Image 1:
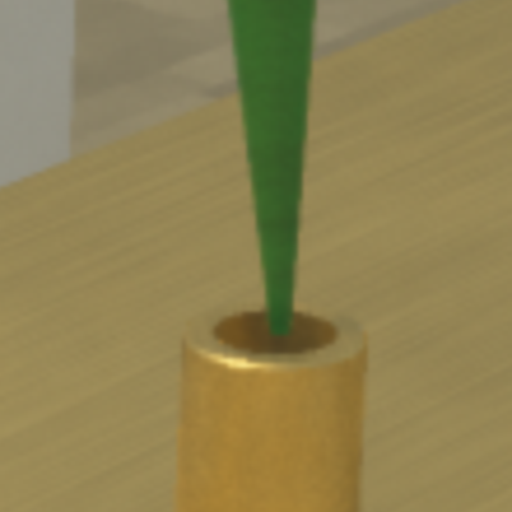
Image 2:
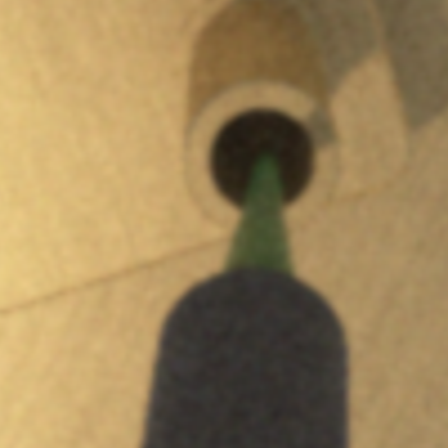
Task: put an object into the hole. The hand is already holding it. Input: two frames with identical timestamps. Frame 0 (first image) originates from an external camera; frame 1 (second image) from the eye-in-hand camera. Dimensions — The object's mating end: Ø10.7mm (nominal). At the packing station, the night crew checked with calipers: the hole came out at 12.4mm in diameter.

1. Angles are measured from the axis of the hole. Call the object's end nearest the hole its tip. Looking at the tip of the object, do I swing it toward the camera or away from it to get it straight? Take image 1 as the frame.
Toward
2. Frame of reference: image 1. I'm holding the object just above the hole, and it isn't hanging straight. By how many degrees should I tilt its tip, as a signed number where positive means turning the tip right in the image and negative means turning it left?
-4°
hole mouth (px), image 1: (275, 332)
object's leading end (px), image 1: (280, 330)
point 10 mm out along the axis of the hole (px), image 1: (279, 235)
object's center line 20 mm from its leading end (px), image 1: (275, 144)
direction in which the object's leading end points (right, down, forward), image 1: [-0.01, 0.96, 0.29]
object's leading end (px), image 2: (266, 164)
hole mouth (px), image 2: (261, 161)
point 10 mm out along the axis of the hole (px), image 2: (263, 185)
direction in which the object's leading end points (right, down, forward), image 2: [0.05, -0.60, 0.80]
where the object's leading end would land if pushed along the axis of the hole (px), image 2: (266, 163)
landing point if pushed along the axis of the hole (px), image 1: (280, 333)
